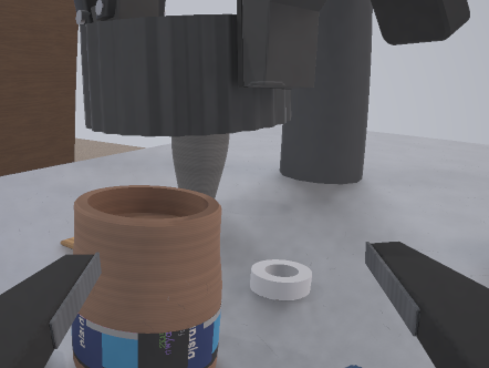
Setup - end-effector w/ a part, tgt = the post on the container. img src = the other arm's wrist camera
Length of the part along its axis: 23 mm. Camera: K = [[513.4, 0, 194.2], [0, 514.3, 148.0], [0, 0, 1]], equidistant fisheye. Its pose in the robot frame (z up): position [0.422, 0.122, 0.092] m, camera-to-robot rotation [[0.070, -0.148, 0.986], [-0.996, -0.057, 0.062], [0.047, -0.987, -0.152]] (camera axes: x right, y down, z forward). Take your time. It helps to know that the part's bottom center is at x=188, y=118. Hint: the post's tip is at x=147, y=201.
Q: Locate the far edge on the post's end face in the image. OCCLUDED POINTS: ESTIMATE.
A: x=150, y=185
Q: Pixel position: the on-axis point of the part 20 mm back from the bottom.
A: x=185, y=34
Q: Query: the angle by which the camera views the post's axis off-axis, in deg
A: 75°
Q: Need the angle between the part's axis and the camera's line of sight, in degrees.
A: 82°
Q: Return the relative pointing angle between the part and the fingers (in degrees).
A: 8°
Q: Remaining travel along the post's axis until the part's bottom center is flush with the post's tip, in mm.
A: 27.2 mm
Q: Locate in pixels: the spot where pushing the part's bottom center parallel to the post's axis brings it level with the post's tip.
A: x=183, y=228
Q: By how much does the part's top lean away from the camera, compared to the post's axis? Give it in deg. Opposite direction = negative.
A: -2
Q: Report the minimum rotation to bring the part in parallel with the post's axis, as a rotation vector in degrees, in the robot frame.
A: [5, 3, 0]
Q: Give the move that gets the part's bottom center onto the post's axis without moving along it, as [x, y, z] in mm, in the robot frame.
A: [24.0, 12.7, 0.0]
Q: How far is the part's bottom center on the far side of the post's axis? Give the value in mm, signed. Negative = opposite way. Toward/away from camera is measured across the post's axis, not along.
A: -25.3
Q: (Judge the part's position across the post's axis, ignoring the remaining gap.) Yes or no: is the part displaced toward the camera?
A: Yes
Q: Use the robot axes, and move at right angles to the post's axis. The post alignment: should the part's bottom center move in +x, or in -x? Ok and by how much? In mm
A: +x, 24.0 mm
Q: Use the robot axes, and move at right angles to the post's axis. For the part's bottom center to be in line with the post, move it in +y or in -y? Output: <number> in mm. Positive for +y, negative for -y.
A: 12.7
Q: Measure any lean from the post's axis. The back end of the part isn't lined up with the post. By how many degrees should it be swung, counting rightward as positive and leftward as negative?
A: +5°
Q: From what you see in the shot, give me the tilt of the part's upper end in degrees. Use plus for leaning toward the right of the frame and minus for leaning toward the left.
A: -5°
